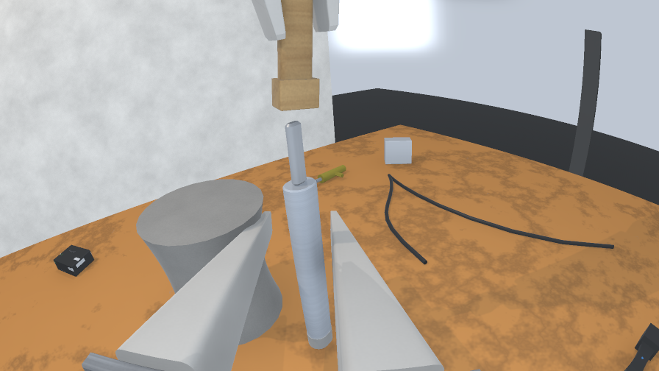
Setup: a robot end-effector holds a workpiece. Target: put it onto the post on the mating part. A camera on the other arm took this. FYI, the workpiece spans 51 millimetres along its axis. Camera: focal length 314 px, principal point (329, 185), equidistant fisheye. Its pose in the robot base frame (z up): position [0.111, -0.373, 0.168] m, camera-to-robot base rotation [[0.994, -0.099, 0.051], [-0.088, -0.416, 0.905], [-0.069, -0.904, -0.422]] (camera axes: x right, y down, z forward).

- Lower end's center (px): (295, 107)
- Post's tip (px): (292, 122)
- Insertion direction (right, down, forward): [0.07, 0.90, 0.42]
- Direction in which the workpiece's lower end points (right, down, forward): [-0.01, 0.91, 0.41]
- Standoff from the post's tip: 5.5 mm
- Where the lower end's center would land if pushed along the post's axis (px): (296, 121)
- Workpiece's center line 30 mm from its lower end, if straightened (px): (287, 23)
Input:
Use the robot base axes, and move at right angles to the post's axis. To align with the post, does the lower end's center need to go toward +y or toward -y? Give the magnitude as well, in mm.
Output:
+y, 0.2 mm
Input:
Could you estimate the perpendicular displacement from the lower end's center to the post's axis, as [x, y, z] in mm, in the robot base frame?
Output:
[-1.5, 0.2, 0.0]
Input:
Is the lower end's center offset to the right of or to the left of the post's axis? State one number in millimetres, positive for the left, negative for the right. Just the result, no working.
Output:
-1.5
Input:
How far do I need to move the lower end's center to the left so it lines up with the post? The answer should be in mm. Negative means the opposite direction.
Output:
+1.5
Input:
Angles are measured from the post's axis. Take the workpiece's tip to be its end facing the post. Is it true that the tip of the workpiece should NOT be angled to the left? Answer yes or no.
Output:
yes
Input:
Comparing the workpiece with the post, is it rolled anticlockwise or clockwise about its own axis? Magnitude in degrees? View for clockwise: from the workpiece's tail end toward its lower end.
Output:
Clockwise, 29°
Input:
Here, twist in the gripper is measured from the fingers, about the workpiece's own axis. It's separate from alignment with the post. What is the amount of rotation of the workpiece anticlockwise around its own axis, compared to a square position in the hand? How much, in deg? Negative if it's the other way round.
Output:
0
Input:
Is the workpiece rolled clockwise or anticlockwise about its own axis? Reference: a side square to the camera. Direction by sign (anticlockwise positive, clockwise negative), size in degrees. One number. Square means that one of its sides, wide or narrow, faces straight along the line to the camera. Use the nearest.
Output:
+19
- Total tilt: 5°
